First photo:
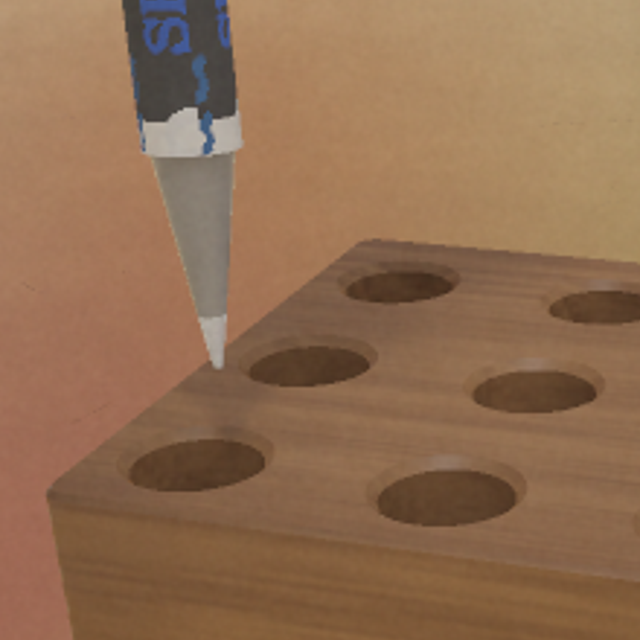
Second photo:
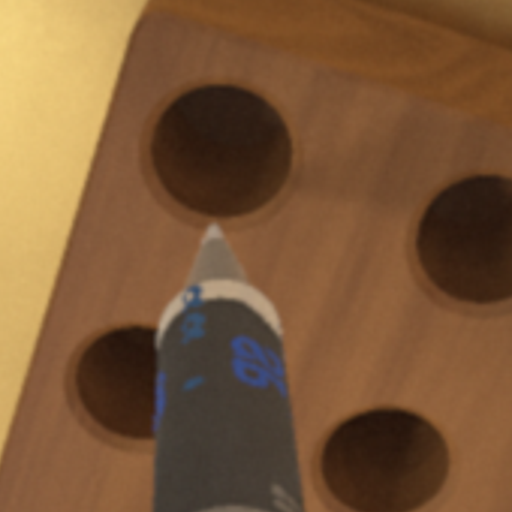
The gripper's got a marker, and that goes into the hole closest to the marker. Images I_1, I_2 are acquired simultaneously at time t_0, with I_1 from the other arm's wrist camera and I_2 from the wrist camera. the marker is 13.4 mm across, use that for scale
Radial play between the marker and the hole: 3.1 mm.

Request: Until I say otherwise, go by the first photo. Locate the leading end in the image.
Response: [218, 366]

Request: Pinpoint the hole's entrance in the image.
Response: [196, 457]

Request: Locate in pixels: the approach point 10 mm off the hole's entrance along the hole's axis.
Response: [187, 393]

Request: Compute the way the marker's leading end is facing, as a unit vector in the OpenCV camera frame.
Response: [0.03, 0.91, 0.42]

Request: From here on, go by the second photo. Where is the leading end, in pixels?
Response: [214, 229]

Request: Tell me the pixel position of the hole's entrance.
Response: [220, 156]

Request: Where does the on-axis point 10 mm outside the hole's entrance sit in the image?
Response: [214, 183]

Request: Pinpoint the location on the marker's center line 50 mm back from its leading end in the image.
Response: [224, 427]

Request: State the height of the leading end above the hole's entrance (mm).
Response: 14 mm

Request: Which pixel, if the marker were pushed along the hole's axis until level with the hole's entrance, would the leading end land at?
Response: [222, 189]

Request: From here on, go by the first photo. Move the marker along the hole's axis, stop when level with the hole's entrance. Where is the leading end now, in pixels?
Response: [229, 456]

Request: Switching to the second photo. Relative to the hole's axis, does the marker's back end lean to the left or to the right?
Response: right

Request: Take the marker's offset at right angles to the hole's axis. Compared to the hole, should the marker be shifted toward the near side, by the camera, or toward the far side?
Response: Toward the near side, 5 mm.

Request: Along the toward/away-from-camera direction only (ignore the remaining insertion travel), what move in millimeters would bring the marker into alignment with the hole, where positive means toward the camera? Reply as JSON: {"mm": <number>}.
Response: {"mm": 5}

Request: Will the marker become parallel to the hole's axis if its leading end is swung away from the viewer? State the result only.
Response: no

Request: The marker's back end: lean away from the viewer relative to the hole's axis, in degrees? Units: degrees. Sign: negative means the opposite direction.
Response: -2
